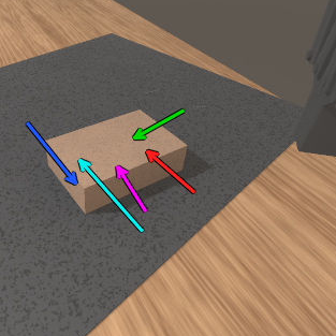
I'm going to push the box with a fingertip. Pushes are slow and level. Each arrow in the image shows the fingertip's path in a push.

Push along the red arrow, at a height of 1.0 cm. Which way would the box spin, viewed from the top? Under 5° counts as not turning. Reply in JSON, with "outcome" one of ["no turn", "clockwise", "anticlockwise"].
{"outcome": "anticlockwise"}
